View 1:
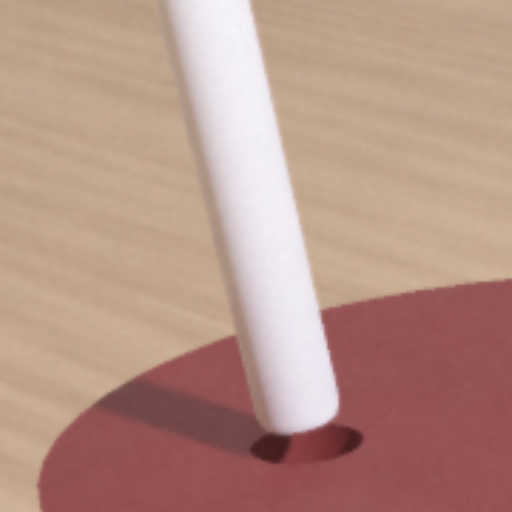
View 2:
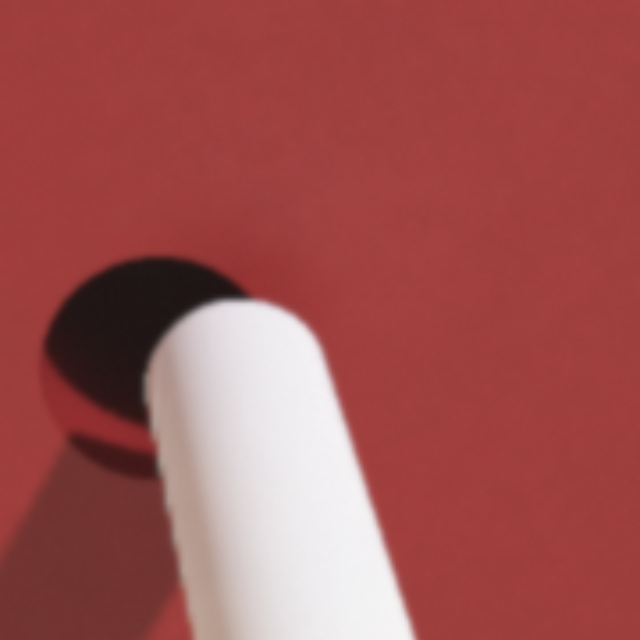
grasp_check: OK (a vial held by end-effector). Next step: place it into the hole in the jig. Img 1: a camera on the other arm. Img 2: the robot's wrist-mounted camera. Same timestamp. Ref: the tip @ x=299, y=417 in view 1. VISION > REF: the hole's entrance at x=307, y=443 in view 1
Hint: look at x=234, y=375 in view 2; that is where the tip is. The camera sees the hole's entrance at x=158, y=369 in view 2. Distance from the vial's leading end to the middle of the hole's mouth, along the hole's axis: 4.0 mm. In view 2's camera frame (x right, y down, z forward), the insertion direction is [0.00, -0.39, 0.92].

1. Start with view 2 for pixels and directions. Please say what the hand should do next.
Swing the vial's tail end 4° left and 5° towards the camera, pivoting on its tip. Move the vial 3.5 mm left. Then slide it straight in.
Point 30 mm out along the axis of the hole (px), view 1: x=271, y=141
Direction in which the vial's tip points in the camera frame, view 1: [0.19, 0.85, 0.50]
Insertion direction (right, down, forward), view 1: [0.08, 0.88, 0.46]
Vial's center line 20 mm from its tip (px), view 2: x=286, y=579
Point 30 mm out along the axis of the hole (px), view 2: x=166, y=628
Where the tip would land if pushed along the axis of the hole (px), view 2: x=231, y=347
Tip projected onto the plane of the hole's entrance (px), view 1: x=304, y=456
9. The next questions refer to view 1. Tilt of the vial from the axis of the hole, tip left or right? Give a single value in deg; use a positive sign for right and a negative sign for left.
6
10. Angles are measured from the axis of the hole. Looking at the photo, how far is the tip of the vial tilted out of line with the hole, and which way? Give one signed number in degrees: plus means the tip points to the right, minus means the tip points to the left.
6°
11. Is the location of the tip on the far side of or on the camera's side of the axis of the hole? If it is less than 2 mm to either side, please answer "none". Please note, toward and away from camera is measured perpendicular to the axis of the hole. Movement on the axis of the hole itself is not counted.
Camera's side
